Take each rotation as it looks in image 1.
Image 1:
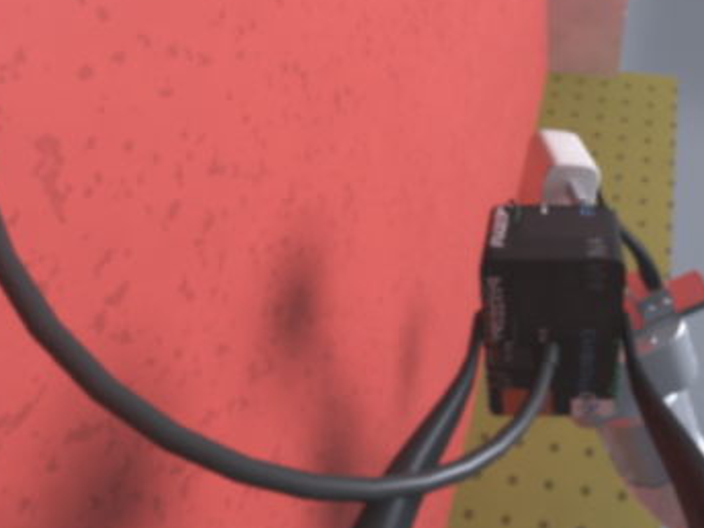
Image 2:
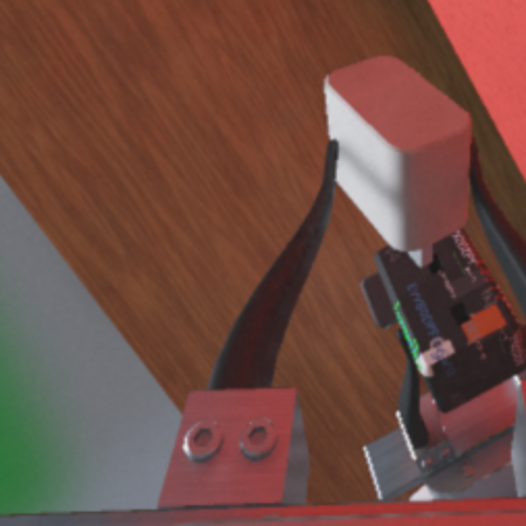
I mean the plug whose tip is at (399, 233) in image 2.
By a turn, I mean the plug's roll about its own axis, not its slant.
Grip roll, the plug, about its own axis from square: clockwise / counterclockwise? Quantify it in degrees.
Clockwise, 32°
